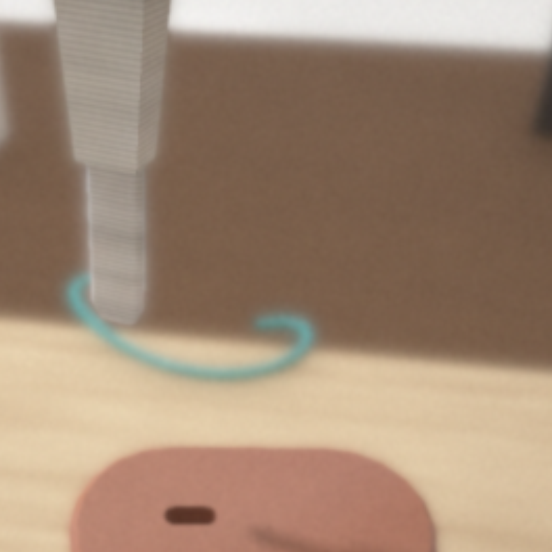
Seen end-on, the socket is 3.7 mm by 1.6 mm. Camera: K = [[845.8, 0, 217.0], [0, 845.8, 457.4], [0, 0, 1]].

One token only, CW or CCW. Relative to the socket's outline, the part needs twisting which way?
CCW
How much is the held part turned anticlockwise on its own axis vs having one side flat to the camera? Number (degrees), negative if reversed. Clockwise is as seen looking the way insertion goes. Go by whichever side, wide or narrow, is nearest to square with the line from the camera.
-26
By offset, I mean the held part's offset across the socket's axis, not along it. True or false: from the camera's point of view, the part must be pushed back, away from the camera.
False
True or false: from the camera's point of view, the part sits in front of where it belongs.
False
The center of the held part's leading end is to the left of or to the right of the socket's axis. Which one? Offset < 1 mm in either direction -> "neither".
Left
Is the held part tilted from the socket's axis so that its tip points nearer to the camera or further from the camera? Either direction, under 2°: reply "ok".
Nearer
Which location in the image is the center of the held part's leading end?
[118, 319]
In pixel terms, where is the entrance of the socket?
[190, 515]
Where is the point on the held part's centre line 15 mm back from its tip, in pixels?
[114, 56]
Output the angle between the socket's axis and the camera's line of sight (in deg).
35°
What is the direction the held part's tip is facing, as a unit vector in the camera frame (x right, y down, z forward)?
[-0.06, 0.78, 0.63]
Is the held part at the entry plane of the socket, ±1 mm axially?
No
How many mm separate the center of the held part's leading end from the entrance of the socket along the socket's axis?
13.7 mm
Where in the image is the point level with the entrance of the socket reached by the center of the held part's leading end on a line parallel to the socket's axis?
[125, 458]
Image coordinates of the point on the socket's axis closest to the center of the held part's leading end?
[196, 381]
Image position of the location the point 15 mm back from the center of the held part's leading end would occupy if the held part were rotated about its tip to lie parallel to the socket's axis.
[105, 82]
